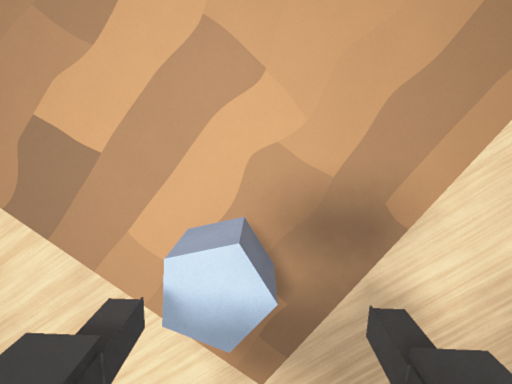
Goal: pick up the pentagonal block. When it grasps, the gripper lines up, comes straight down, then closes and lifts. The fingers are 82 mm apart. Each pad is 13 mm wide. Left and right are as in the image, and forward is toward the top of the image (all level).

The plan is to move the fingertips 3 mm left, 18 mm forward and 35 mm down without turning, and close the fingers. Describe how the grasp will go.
It's held firmly, and lifts cleanly.
